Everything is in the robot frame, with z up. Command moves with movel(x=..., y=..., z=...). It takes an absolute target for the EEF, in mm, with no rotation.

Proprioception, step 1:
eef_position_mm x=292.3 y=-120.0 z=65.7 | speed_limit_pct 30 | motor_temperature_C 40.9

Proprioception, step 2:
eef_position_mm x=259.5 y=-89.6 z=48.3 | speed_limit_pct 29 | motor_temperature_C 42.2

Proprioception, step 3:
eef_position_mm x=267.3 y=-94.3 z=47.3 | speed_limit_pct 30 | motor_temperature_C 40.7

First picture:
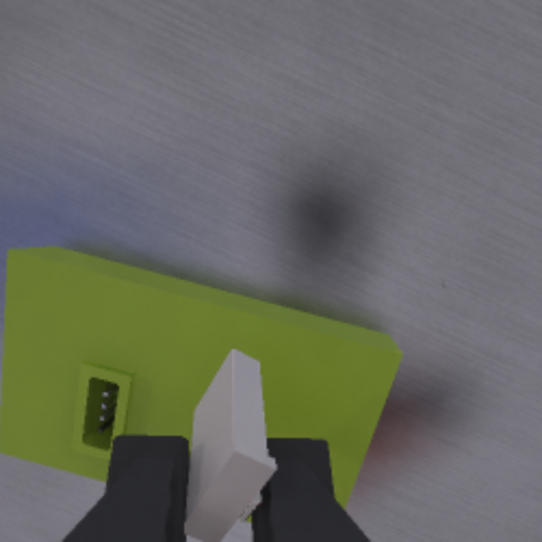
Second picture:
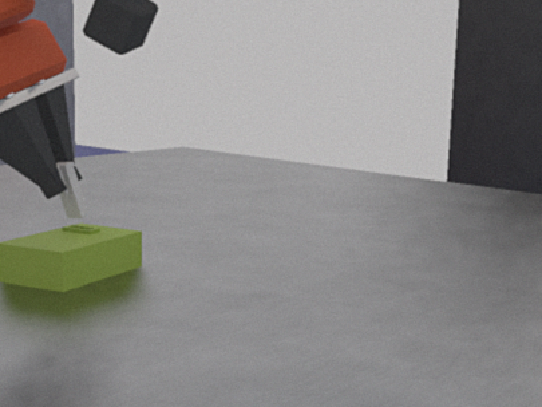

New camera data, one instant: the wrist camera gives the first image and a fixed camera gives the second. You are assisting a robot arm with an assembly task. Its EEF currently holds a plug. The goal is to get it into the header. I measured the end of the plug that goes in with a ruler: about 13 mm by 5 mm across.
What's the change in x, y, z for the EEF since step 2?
x=7.8 y=-4.7 z=-1.0

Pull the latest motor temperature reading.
40.7 C

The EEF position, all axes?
x=267.3 y=-94.3 z=47.3
